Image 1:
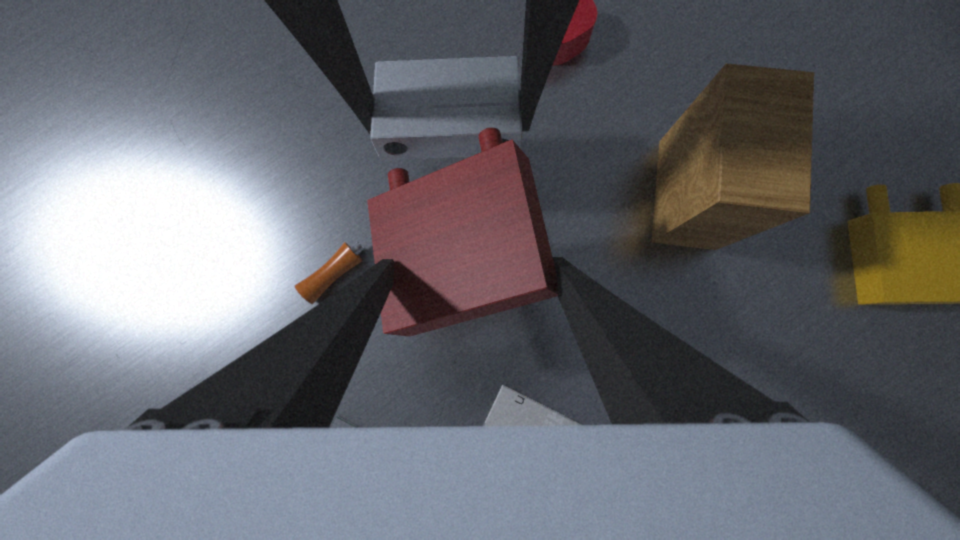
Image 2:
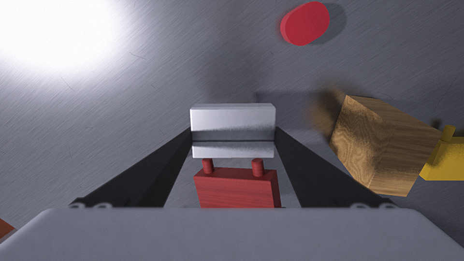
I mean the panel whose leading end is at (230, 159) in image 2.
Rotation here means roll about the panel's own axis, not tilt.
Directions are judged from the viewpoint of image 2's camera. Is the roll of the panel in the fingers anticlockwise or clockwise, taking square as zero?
clockwise

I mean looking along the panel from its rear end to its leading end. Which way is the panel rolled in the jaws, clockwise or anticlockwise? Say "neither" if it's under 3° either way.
anticlockwise

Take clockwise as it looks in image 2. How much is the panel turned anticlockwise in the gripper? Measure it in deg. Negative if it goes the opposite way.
-26

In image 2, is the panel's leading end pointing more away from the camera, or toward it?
toward

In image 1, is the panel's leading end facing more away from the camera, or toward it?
away

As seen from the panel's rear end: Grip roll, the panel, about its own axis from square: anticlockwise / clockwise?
anticlockwise
